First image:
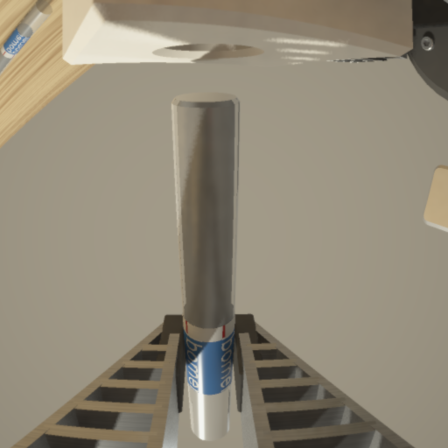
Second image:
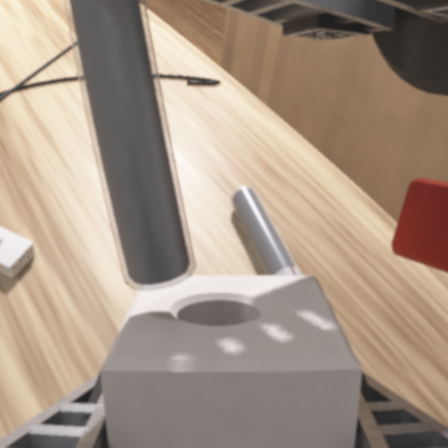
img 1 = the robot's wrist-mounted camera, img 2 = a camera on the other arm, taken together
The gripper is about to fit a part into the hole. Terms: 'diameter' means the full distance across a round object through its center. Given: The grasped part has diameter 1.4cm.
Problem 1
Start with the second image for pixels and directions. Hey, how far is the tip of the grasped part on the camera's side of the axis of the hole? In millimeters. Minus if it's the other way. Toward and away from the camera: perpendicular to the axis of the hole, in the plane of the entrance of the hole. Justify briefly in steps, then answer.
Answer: The second image: leading end at (161, 277), hole at (218, 307)
The first image: leading end at (205, 96), hole at (208, 52)
Let g be the gap along the axis, d the offset away from the second image's camera, and s the offset to the right in the second image
s ≈ -11.0 mm
In the second image it looks 5.9 mm out along the axis: 0.94 g + 0.35 d + 0.02 s = 5.9
In the first image it looks -0.6 mm across the axis (right is positive): -0.94 d + 0.35 s = -0.6
Solving: g = 7.8 mm, d = -3.5 mm
Answer: 3.5
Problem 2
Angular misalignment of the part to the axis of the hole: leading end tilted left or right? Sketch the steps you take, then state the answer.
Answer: Leading end at (161, 277)
50 mm back along its center line: (106, 10)
If it were straight, that would be at (156, 7)
The difference has a component of 48.2 px left
At about 5.64 px/mm, that's 48.2 / 5.64 = 8.5 mm
Its rear end leans asin(8.5 / 50) = 10° that way, so its leading end points right
Answer: right
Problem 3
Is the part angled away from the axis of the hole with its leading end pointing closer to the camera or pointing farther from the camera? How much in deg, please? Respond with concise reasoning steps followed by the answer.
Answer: If it were straight, the part would be seen about 73° from end-on
It's seen about 70° from end-on
Its rear end leans 73 - 70 = 3° closer to the camera, so its leading end points farther from the camera
Answer: farther, 3°
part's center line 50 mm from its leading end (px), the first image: (208, 294)
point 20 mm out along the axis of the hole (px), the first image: (209, 163)
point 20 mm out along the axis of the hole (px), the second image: (217, 208)
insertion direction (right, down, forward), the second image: [0.00, 0.97, 0.25]
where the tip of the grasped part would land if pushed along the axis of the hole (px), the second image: (162, 315)
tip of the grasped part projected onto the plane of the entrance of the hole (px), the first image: (205, 59)
